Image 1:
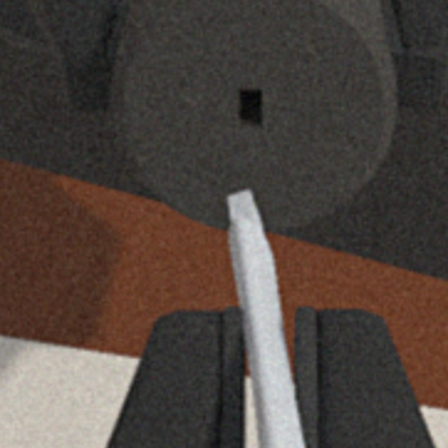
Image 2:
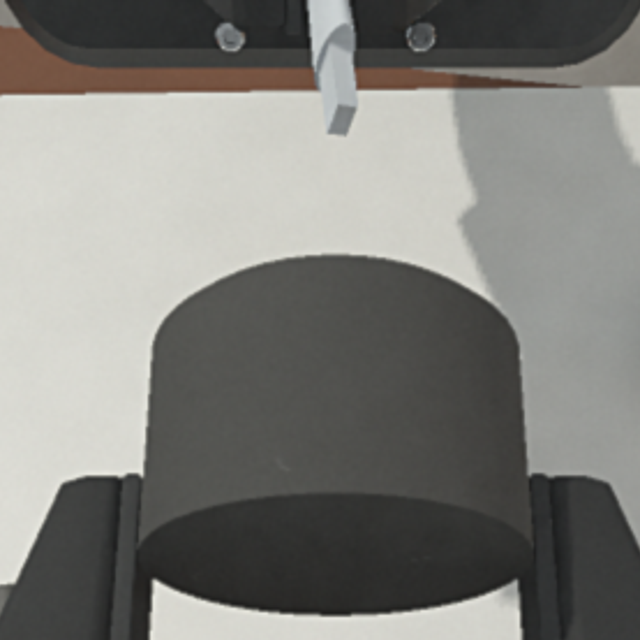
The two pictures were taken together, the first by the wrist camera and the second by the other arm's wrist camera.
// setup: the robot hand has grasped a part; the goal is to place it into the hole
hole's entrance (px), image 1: [250, 108]
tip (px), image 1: [244, 209]
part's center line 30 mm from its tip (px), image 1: [276, 408]
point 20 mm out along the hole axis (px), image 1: [248, 194]
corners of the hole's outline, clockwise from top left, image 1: [238, 89], [261, 89], [262, 126], [239, 126]
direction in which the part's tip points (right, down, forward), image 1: [-0.10, -0.68, 0.72]
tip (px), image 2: [342, 120]
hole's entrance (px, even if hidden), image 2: [339, 347]
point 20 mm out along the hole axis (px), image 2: [339, 180]
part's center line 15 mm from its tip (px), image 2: [328, 12]
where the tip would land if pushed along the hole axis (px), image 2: [342, 338]
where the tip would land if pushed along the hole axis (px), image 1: [247, 94]
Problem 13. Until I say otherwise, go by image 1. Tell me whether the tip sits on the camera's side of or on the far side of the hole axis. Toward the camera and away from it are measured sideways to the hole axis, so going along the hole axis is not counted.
camera's side
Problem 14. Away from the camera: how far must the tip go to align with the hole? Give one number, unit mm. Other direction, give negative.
1.8
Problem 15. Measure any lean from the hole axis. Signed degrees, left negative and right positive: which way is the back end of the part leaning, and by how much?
+5.7°
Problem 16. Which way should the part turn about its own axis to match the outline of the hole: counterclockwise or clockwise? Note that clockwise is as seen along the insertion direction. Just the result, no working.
clockwise
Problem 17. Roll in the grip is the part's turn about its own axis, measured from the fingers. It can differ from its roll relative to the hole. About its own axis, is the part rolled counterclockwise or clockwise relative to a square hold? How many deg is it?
counterclockwise, 16.2°
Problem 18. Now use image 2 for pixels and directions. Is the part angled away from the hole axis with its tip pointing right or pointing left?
right
